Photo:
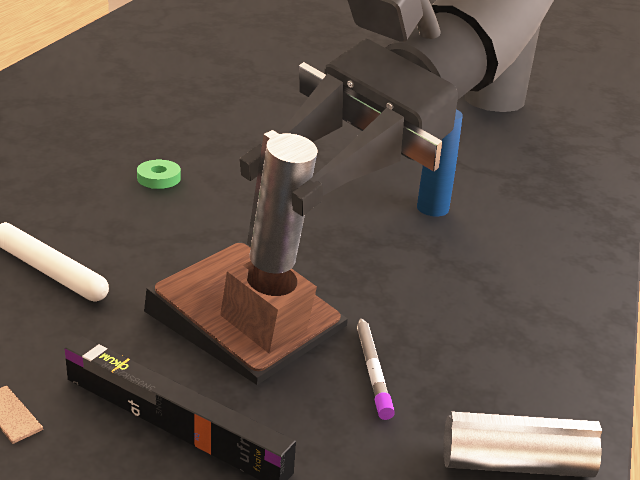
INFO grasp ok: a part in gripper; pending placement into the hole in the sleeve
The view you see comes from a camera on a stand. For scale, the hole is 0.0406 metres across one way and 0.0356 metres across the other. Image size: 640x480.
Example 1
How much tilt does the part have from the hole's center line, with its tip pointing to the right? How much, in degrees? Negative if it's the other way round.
0

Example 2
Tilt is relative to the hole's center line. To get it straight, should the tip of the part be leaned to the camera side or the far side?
Lean it 3° to the camera side.

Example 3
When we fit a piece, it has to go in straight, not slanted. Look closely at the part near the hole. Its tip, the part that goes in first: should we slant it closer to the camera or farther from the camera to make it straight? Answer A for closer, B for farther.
A

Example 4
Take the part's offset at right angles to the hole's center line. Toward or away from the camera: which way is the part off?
Toward the camera

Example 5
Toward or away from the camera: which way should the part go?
Away from the camera

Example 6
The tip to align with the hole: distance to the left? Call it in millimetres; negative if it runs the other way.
-2.3

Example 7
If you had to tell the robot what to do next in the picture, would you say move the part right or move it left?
I'd say move it right.
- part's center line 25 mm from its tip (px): (277, 229)
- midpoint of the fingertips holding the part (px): (270, 187)
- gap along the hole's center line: 20.5 mm
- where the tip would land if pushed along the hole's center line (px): (268, 280)
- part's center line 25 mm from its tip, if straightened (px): (278, 228)
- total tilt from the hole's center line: 3 degrees
